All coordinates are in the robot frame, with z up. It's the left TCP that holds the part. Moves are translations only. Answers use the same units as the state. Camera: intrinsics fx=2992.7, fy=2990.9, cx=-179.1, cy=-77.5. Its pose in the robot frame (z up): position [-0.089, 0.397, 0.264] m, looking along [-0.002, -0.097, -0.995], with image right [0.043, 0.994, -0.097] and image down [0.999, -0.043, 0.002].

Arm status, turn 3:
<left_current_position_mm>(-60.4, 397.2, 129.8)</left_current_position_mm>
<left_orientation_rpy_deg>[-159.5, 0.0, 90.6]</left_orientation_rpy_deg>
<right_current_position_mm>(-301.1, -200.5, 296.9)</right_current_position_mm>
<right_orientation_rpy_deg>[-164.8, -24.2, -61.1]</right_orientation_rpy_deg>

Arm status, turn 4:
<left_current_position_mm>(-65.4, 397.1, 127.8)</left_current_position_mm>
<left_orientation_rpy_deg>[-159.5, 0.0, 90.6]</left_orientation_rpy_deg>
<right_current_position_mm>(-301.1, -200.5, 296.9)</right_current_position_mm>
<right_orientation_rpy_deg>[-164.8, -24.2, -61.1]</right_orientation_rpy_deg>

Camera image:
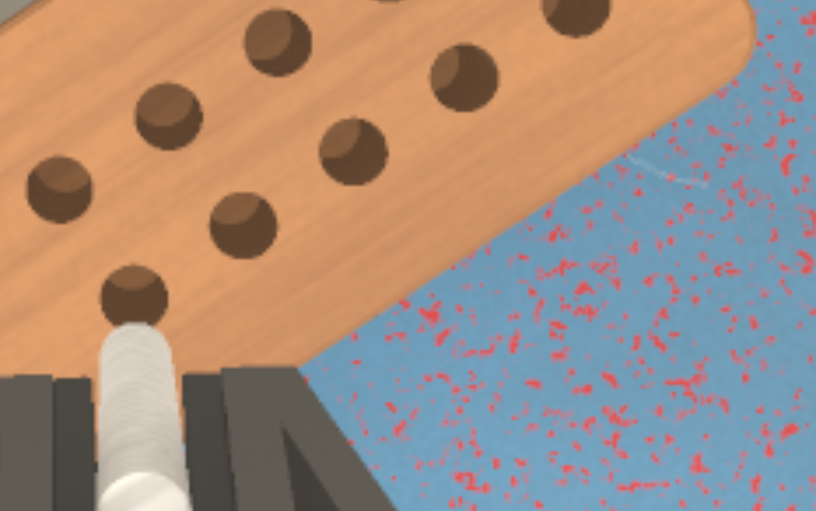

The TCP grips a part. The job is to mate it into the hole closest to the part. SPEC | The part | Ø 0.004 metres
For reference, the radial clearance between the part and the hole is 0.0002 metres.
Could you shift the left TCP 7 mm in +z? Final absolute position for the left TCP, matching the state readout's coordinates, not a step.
(-65.4, 397.1, 134.8)
